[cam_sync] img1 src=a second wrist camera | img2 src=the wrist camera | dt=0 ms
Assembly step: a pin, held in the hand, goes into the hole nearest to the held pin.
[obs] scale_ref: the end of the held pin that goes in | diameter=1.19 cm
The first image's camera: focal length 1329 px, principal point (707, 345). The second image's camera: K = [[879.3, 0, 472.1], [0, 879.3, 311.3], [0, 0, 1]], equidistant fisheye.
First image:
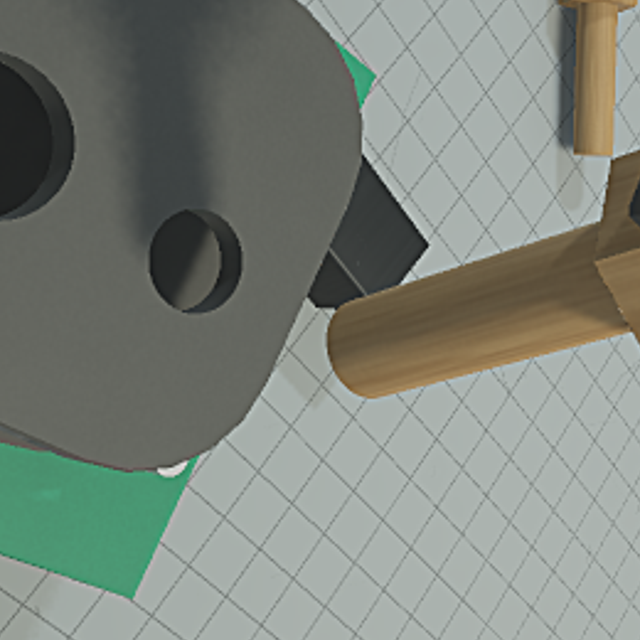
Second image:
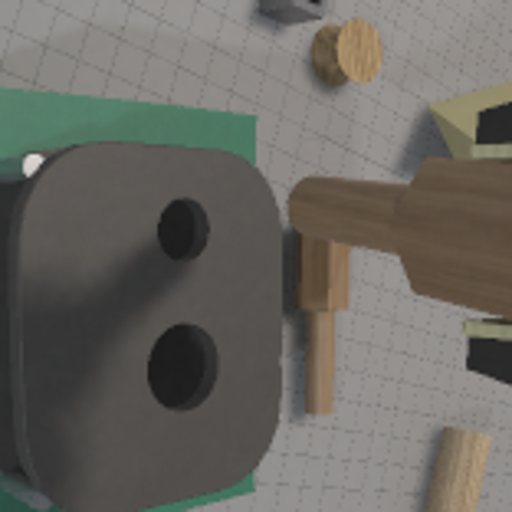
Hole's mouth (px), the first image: (197, 261)
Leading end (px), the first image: (366, 349)
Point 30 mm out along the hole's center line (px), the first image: (346, 271)
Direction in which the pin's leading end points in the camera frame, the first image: [-0.82, 0.20, 0.54]
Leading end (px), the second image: (314, 206)
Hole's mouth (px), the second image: (184, 230)
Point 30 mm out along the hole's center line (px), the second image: (275, 231)
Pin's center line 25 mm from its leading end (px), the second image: (383, 216)
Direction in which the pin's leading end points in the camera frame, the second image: [-0.62, -0.17, 0.76]
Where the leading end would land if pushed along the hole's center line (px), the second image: (212, 207)
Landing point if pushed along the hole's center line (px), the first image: (202, 329)
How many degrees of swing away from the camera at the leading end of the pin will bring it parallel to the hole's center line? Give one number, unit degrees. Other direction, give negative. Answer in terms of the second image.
-15.5
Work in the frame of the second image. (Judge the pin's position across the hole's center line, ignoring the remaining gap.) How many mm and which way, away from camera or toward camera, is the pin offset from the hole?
8 mm away from the camera.
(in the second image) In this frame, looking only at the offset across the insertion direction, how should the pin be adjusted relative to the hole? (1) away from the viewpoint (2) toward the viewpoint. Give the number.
2
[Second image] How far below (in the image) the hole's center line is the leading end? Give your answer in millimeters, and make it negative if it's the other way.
-5
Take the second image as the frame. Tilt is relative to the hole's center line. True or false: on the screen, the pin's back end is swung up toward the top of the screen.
False
